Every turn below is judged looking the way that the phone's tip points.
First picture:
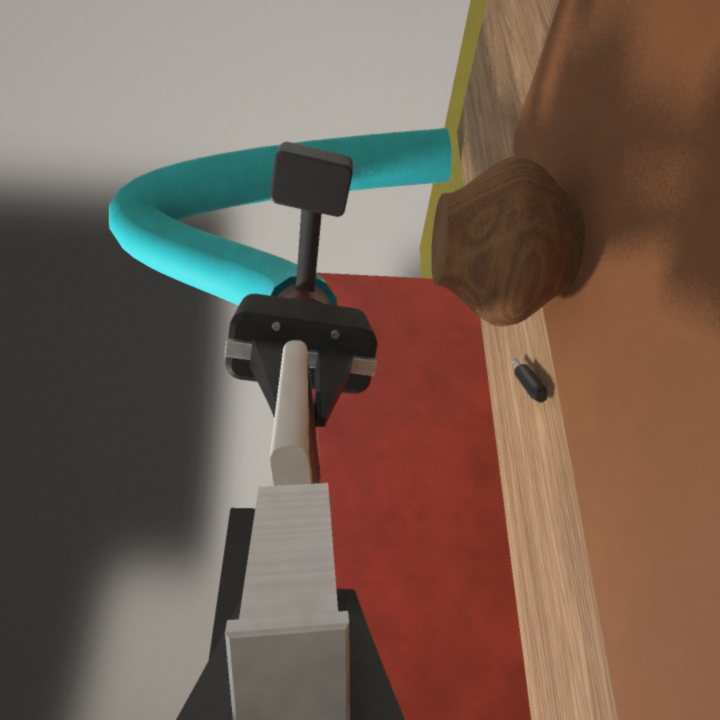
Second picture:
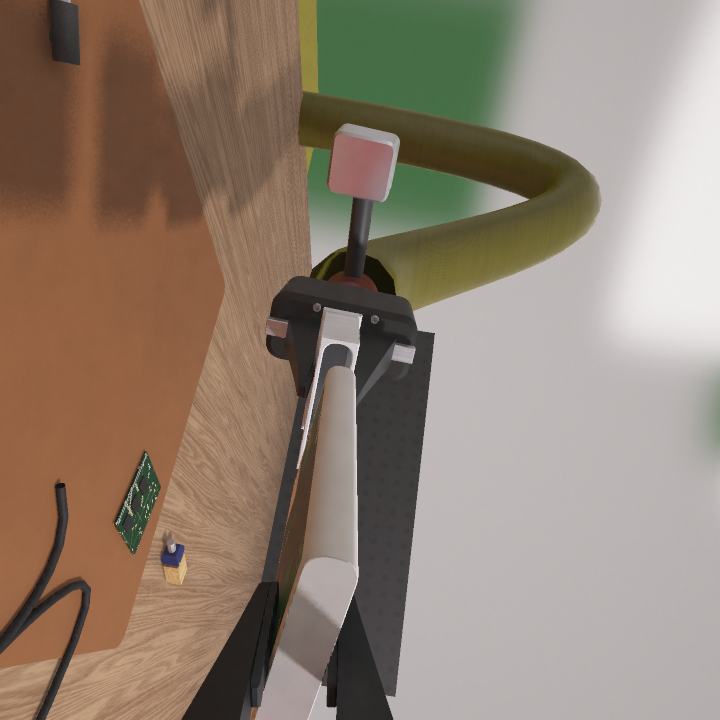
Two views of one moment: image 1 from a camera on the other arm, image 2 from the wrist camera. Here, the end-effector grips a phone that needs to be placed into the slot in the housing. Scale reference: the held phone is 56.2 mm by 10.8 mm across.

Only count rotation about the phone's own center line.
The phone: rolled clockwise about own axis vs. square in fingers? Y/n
Yes
